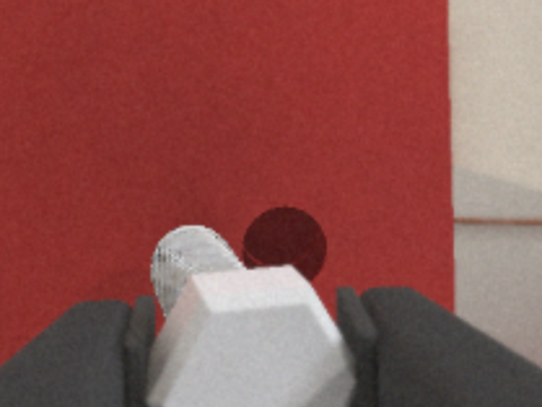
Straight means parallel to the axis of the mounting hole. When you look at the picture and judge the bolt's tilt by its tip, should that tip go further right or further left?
The tip should go further right.
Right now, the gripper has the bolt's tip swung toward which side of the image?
Left
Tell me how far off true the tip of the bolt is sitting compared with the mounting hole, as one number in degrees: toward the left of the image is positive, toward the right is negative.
10°
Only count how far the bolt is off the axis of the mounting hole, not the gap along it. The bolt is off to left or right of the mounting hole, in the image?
Left
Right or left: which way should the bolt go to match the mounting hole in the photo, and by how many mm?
Right, 14.4 mm
